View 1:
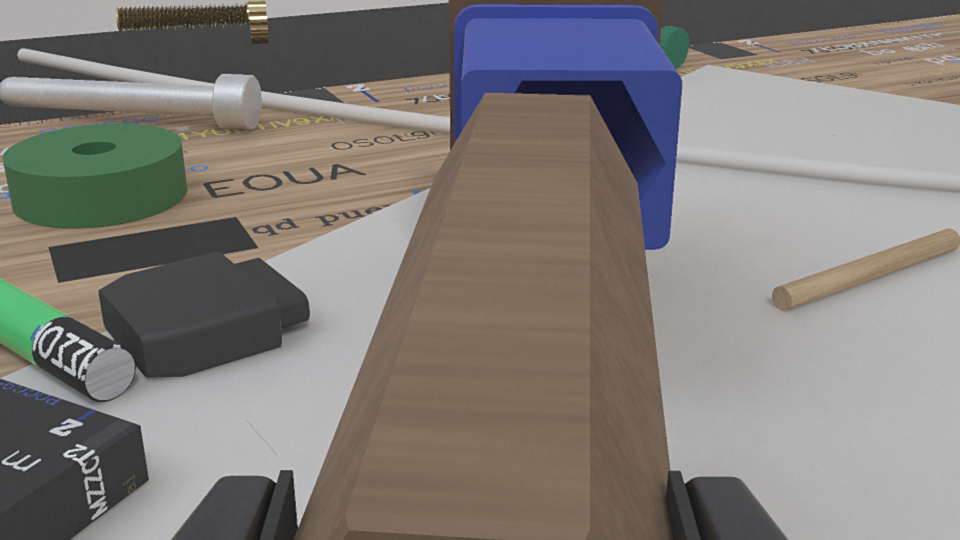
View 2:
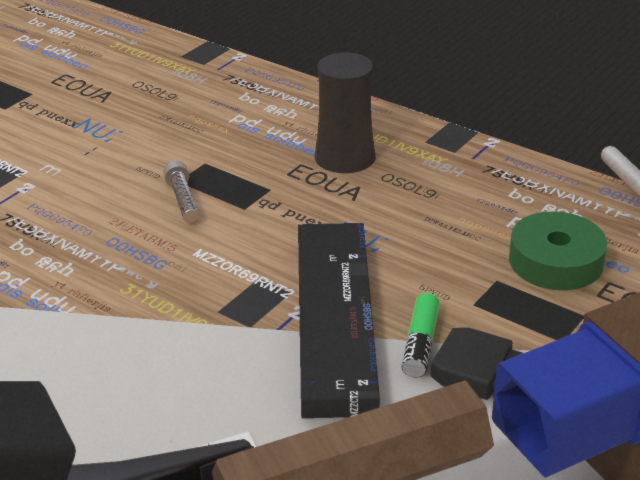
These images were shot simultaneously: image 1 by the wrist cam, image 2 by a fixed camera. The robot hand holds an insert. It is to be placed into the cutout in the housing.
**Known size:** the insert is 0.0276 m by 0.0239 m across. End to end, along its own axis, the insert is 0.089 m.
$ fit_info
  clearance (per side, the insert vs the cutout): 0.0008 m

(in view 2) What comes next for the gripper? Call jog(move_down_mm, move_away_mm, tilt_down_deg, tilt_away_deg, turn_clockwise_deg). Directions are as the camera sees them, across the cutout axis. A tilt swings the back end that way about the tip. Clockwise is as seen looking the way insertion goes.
jog(6.6, -1.1, 4, -4, 0)
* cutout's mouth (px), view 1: (568, 163)
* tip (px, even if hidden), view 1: (535, 178)
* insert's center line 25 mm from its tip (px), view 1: (525, 252)
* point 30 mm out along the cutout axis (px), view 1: (586, 241)
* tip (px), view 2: (474, 418)
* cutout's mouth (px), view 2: (521, 420)
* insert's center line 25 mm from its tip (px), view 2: (408, 440)
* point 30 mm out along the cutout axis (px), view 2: (447, 451)
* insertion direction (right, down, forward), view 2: [0.88, -0.29, 0.37]
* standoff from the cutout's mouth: 16 mm
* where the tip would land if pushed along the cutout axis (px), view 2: (512, 402)
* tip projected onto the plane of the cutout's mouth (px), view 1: (530, 142)
